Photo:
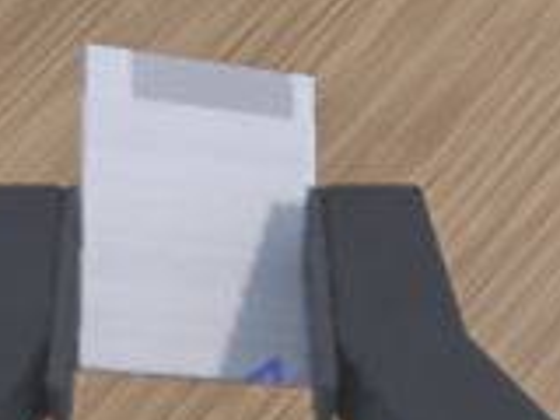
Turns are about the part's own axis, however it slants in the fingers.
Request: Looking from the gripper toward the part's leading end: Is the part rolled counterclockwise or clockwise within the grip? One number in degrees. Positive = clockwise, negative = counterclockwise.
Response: +20.7

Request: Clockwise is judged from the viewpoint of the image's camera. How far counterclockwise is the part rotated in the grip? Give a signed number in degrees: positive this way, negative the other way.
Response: -20.7
